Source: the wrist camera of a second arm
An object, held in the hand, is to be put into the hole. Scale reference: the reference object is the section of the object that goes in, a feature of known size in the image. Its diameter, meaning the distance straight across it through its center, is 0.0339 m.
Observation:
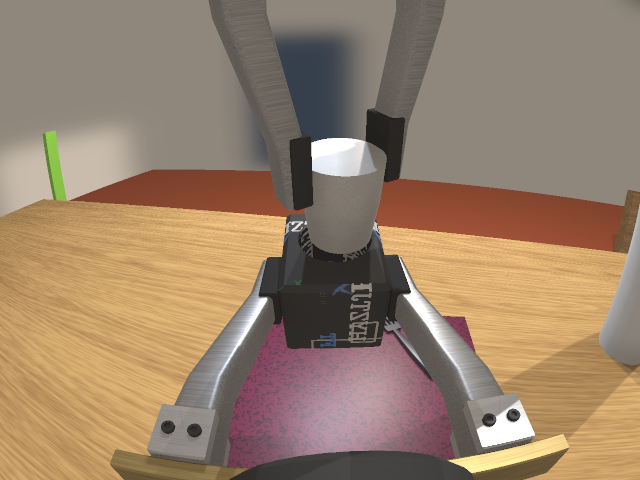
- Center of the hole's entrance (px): [334, 237]
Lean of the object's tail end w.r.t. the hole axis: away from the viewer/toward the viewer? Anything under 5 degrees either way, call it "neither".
neither
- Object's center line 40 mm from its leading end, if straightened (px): [341, 155]
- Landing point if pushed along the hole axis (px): [339, 234]
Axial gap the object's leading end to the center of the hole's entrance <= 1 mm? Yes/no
Yes
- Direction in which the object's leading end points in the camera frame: [0.00, 0.77, 0.63]
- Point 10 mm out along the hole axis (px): [335, 219]
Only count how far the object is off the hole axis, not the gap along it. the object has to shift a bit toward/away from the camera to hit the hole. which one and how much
toward, 3 mm
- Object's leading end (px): [339, 233]
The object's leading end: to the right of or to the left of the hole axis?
Right
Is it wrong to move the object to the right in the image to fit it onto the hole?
Yes
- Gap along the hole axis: 0 mm
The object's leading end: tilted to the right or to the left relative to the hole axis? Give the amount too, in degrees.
Left, 1 degree
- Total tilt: 1 degree
